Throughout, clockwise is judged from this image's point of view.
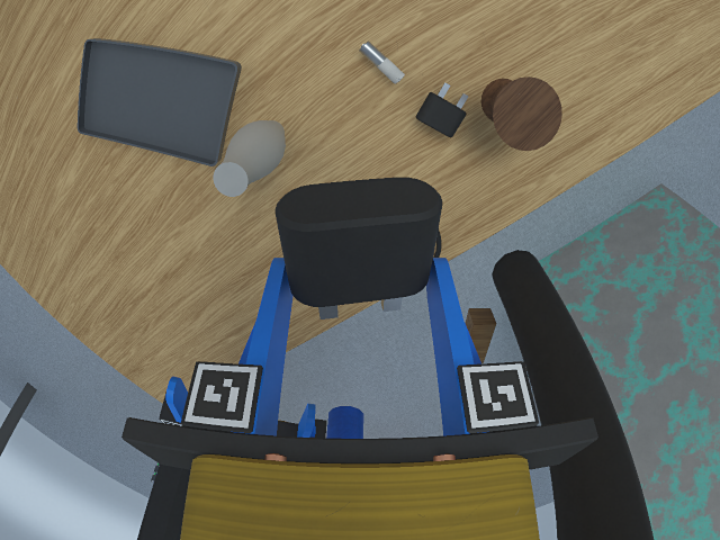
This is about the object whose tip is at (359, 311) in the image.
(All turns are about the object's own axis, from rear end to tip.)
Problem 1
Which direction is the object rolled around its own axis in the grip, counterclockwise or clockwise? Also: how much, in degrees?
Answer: Counterclockwise, 8.9°

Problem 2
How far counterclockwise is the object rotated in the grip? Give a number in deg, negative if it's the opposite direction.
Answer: 8.9
